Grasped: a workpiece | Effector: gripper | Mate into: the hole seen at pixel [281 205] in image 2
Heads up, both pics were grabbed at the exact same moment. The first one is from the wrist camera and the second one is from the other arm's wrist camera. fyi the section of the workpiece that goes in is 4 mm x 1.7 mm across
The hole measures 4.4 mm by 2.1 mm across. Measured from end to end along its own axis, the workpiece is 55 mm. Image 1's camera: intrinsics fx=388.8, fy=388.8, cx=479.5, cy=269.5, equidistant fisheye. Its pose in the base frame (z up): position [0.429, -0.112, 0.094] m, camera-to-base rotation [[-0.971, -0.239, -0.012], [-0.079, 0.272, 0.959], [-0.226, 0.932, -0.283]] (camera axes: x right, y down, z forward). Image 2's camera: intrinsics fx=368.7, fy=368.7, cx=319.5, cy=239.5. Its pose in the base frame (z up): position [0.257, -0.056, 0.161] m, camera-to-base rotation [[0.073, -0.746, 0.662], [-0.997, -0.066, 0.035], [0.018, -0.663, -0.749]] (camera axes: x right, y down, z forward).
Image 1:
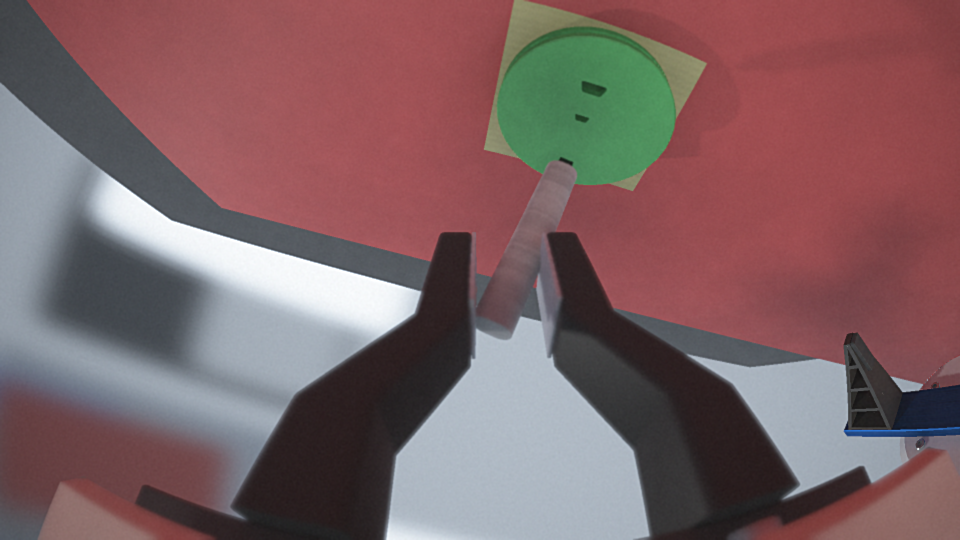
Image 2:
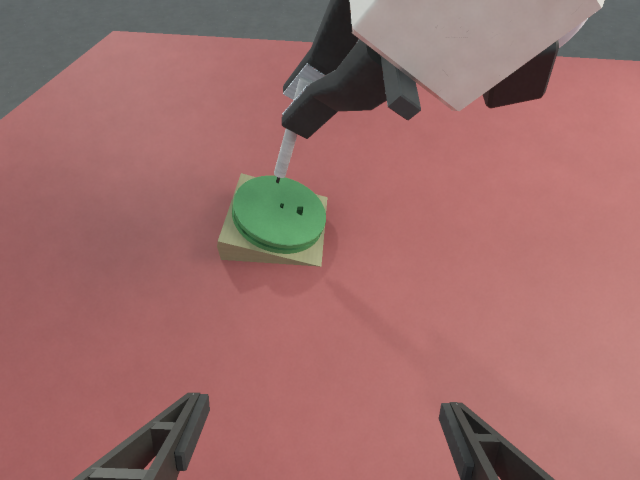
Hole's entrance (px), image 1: [581, 118]
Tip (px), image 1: [566, 161]
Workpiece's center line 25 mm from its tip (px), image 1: [539, 221]
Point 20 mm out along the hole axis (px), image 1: [580, 161]
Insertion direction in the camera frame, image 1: [0.20, -0.82, 0.54]
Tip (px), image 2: [277, 181]
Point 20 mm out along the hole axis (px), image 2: [290, 179]
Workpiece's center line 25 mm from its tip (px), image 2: [289, 139]
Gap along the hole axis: 14 mm
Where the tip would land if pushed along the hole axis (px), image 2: [272, 200]
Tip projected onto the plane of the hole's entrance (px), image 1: [568, 131]
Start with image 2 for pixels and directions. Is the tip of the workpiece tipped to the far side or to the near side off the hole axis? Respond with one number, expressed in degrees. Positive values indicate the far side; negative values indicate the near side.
-12
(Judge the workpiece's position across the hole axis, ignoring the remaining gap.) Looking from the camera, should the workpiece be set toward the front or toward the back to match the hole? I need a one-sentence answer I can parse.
It should be set toward the front.
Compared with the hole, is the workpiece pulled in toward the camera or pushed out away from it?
Pushed out
